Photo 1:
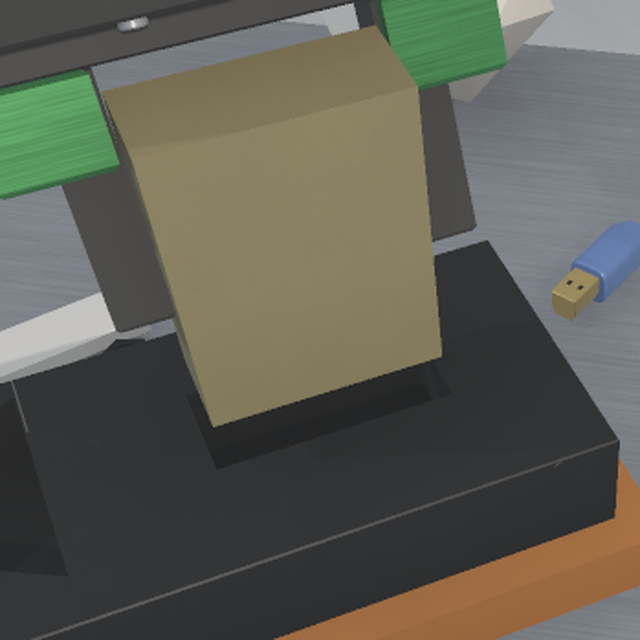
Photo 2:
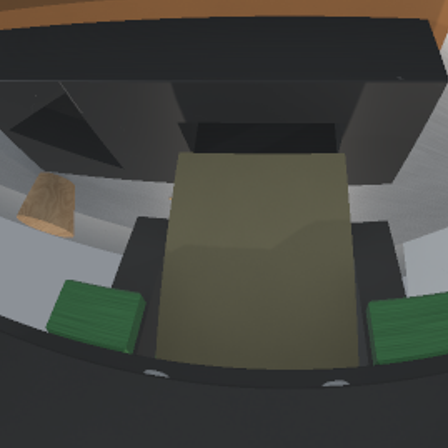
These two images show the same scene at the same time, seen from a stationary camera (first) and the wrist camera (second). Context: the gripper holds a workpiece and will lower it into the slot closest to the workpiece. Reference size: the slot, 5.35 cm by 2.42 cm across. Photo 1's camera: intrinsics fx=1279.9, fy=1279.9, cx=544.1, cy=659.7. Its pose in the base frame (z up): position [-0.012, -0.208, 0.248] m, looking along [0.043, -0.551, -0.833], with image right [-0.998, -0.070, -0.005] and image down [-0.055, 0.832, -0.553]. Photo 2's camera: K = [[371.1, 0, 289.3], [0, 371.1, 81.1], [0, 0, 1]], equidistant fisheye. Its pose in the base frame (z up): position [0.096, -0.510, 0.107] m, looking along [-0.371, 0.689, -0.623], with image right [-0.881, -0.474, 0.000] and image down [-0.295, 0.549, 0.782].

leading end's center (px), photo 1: (314, 358)
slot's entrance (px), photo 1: (318, 394)
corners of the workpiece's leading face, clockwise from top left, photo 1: (185, 361), (406, 295), (442, 356), (213, 427)
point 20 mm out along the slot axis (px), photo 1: (304, 324)
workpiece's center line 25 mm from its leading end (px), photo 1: (294, 263)
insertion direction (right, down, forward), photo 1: [0.01, 0.55, 0.83]
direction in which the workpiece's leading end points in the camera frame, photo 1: [0.00, 0.56, 0.83]
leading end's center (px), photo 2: (262, 169)
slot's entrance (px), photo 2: (262, 142)
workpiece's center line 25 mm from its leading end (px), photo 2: (260, 243)
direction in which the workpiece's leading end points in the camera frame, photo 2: [-0.01, -0.78, 0.63]
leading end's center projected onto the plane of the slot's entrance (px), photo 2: (263, 142)
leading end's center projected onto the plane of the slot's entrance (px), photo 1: (321, 393)
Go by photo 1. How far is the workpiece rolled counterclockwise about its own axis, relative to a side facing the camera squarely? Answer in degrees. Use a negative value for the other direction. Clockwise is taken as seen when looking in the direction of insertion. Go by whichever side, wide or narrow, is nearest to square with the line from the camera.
10.7
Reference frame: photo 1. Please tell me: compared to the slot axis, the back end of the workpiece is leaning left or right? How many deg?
0.3° right
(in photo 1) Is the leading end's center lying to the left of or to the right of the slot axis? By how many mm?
0.5 mm right
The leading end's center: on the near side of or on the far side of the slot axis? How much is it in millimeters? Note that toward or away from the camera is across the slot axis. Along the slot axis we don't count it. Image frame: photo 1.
0.2 mm to the far side
